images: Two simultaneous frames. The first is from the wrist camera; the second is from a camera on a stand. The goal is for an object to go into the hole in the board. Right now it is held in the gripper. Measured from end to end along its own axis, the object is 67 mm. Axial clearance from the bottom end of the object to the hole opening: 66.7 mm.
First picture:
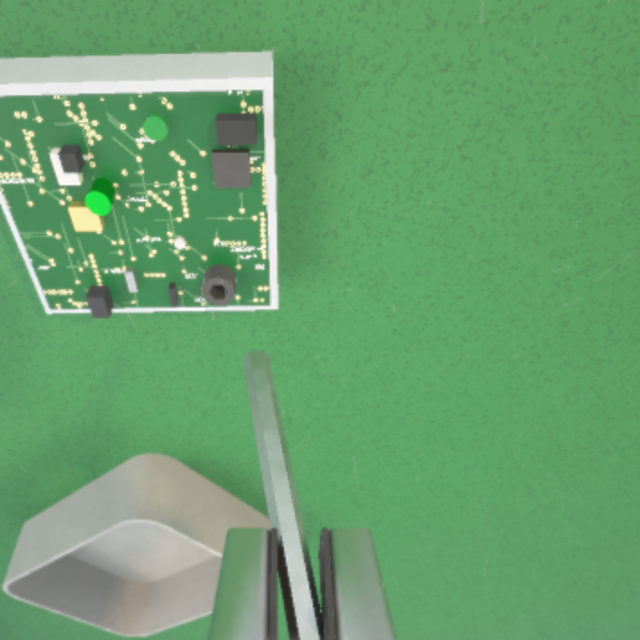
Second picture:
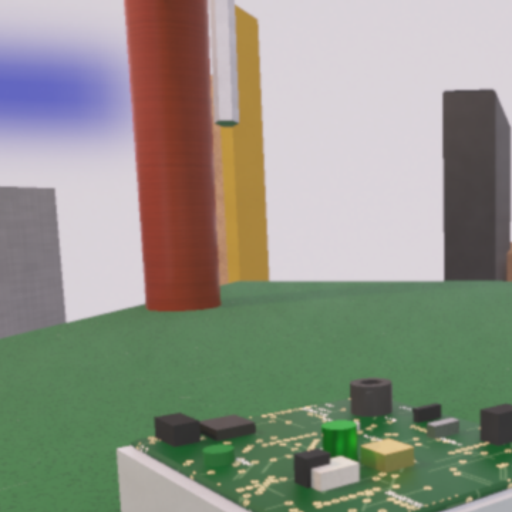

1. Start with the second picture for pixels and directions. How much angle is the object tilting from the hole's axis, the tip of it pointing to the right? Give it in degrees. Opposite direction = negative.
0
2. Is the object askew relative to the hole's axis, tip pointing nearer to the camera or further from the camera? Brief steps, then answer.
If it were straight, the object would be seen about 96° from end-on
It's seen about 106° from end-on
Its tail end leans 106 - 96 = 10° further from the camera, so its tip points nearer to the camera
Final answer: nearer
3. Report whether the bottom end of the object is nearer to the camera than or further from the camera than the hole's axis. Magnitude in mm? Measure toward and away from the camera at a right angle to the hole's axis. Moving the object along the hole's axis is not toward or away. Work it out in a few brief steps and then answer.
The second picture: tip at [226, 124], hole at [370, 382]
The first picture: tip at [255, 357], hole at [218, 292]
Let g be the gap along the axis, d the offset away from the second picture's camera, and s the offset to the right in the second picture
s ≈ -34.0 mm
In the second picture it looks 64.2 mm out along the axis: 0.98 g + 0.21 d + 0.02 s = 64.2
In the first picture it looks 9.8 mm across the axis (right is positive): 0.94 d - 0.35 s = 9.8
Solving: g = 66.7 mm, d = -2.2 mm
Final answer: nearer, 2.2 mm
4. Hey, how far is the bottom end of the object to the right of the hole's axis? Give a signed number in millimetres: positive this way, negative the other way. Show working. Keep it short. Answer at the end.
Tip at [226, 124], hole at [370, 382]
Gap along the axis ≈ 66.7 mm
Pushed straight in, it lands at [240, 389]
Its miss has a component of 130.8 px to the left
Scale that way ≈ 3.85 px/mm
Offset = 130.8 / 3.85 = 34.0 mm
Final answer: -34.0
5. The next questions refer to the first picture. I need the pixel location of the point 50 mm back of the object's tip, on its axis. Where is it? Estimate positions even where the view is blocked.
[295, 572]
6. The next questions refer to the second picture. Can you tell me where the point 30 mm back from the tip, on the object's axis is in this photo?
[222, 3]
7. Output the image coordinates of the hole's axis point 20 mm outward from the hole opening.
[369, 308]
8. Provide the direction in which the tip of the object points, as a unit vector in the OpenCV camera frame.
[0.04, 1.00, -0.02]
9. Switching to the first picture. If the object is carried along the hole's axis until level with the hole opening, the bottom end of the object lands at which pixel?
[261, 207]
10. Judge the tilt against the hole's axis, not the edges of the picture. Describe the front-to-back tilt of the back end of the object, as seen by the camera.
Leaning away from the camera
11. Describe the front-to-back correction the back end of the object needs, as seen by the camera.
Leaning toward the camera
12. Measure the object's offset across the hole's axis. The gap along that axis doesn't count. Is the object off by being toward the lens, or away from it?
Toward the lens, 32.1 mm.
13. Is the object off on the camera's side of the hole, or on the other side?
the camera's side
